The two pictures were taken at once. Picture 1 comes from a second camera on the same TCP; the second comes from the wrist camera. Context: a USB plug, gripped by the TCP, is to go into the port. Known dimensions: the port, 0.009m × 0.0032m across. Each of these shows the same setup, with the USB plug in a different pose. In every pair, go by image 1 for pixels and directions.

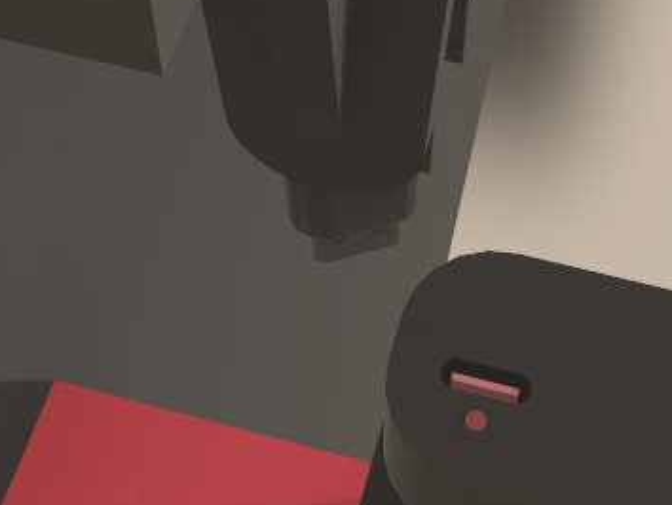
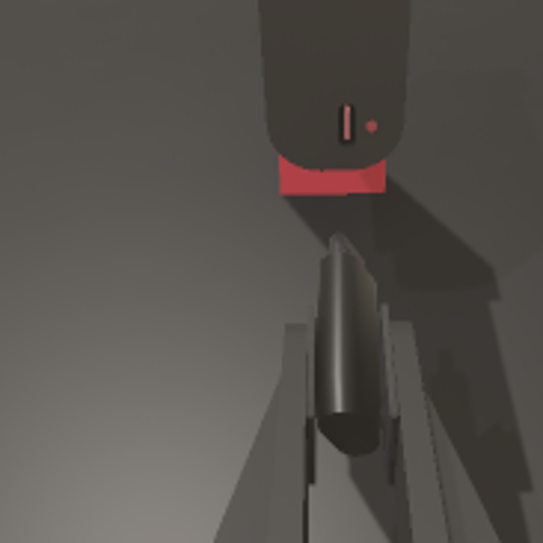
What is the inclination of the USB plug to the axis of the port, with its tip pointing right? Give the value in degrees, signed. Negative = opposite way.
1
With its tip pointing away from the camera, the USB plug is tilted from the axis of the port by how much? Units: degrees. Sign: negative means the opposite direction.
-1
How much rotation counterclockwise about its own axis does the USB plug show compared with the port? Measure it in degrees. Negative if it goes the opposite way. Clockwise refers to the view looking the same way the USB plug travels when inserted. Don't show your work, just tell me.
31
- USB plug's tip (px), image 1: x=356, y=244
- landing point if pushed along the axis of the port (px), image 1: x=356, y=343
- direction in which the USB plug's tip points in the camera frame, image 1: [0.02, 0.64, 0.77]
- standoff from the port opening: 19.2 mm

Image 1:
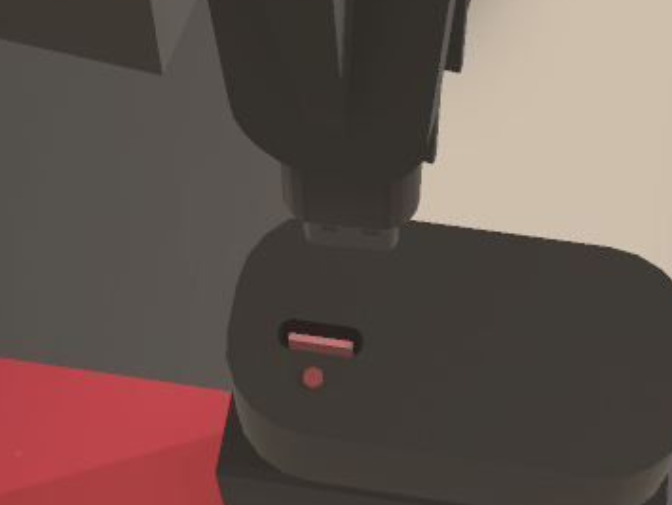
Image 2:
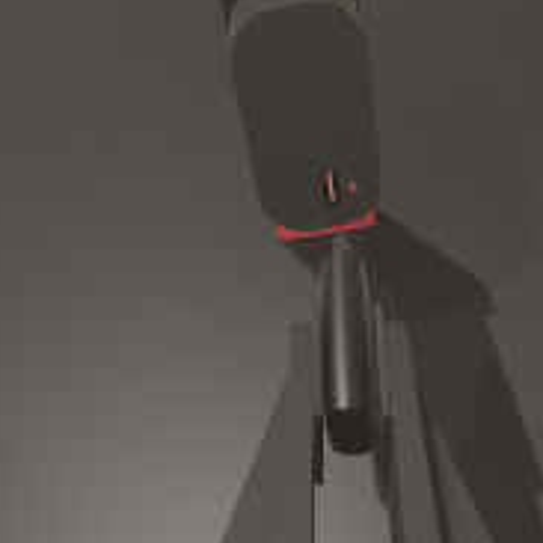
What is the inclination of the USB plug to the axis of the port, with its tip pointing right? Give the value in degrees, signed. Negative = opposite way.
-1
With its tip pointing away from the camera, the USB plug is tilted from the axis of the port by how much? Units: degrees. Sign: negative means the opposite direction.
-5
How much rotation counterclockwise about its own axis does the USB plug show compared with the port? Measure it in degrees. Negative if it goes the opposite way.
3
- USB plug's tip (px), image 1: x=351, y=236
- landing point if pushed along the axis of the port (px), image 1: x=354, y=344
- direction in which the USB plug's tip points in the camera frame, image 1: [0.00, 0.62, 0.78]
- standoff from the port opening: 25.2 mm
